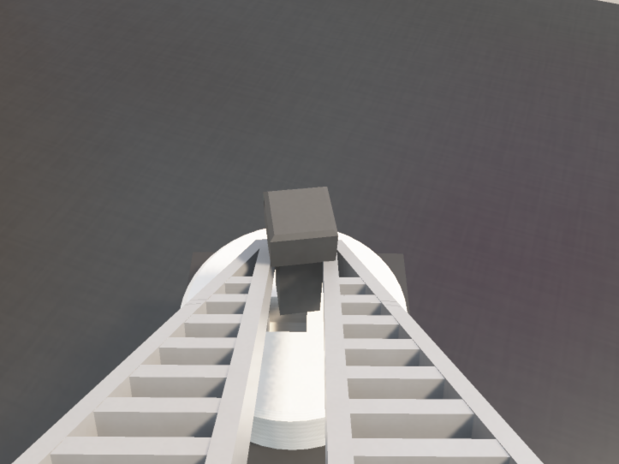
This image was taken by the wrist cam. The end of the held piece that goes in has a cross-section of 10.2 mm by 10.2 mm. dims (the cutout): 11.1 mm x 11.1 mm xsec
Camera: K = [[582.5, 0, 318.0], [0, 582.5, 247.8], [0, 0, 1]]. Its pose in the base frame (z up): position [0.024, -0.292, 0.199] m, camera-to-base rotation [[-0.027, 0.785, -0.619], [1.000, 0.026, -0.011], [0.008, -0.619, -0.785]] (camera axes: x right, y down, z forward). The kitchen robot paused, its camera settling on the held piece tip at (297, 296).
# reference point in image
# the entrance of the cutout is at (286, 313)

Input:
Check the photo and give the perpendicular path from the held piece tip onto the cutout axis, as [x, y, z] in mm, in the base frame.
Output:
[0.3, -3.1, 0.0]
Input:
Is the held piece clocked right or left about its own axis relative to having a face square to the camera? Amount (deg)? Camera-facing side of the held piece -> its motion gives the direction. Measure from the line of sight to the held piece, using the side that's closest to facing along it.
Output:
9° right
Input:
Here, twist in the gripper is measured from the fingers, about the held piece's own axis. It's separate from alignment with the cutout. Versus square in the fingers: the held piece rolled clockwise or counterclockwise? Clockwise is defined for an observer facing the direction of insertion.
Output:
counterclockwise
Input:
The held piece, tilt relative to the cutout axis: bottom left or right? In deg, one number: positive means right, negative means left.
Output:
-2
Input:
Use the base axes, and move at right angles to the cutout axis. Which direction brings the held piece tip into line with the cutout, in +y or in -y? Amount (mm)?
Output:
3.1 mm -y
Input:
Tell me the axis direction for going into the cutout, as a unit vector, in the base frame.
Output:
[0.00, 0.00, -1.00]
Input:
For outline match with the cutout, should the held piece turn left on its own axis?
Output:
yes
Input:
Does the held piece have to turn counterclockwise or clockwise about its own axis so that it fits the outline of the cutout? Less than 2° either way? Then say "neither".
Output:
clockwise
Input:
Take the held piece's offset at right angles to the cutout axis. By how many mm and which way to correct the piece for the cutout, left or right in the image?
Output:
3.1 mm left
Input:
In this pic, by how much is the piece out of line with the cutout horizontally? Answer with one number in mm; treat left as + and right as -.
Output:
-3.1 mm
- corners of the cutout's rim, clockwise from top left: (267, 296), (307, 296), (306, 332), (264, 331)
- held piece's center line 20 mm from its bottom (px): (298, 248)
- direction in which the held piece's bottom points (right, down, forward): [-0.04, 0.62, 0.79]
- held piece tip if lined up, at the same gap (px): (285, 296)
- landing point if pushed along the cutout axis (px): (298, 313)
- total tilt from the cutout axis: 2°
